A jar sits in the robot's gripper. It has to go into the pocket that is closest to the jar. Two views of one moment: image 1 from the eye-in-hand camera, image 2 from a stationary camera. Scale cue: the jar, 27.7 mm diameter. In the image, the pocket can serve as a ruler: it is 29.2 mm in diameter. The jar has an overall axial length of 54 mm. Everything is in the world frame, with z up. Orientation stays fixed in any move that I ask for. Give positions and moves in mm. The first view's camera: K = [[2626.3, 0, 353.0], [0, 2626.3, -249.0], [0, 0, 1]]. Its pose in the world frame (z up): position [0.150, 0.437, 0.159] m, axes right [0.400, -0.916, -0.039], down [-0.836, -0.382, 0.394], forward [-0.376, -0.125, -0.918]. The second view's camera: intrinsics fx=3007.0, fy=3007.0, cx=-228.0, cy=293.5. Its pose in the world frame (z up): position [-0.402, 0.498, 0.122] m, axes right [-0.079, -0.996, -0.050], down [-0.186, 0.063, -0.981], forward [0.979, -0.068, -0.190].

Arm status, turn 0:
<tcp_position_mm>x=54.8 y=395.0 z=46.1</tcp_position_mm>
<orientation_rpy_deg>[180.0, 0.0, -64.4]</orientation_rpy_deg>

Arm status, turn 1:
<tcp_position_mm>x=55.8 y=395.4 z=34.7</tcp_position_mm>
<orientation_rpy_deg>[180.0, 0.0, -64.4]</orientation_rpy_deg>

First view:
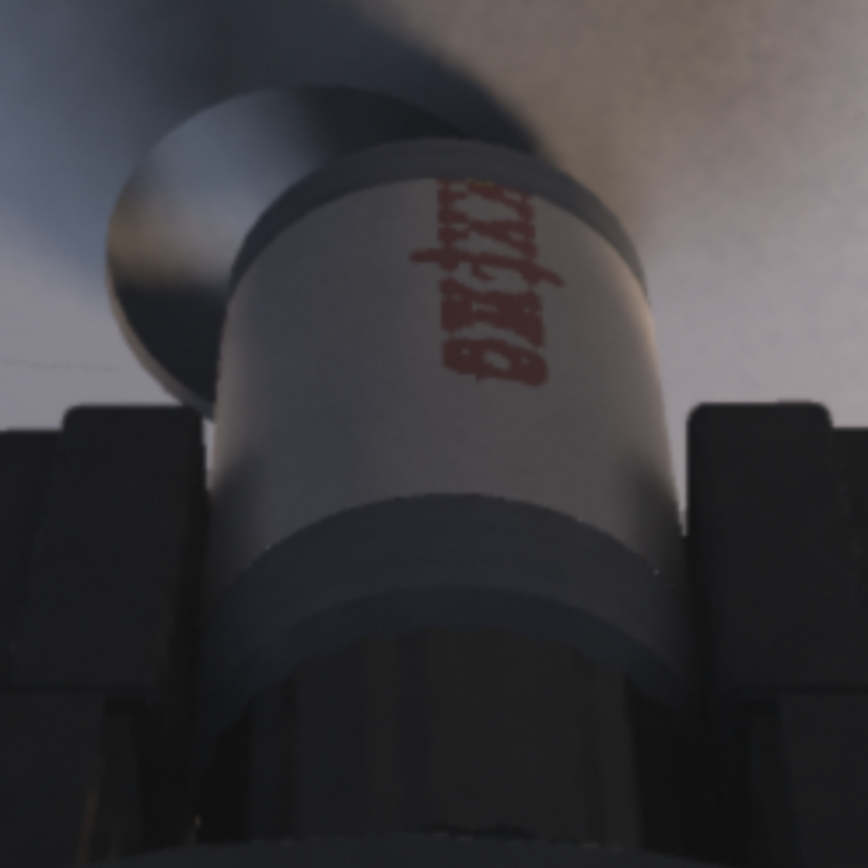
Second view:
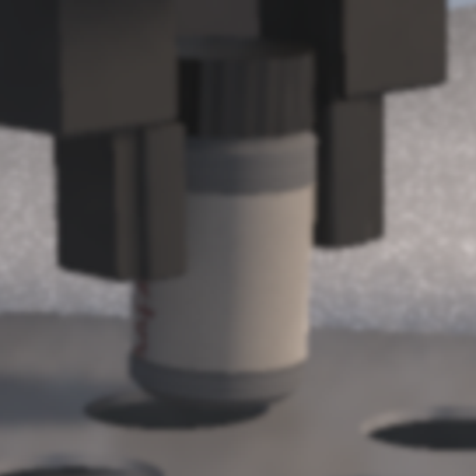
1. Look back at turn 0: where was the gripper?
x=54.8 y=395.0 z=46.1

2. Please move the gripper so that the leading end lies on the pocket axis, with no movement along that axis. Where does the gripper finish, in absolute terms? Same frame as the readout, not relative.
x=52.7 y=402.5 z=34.7
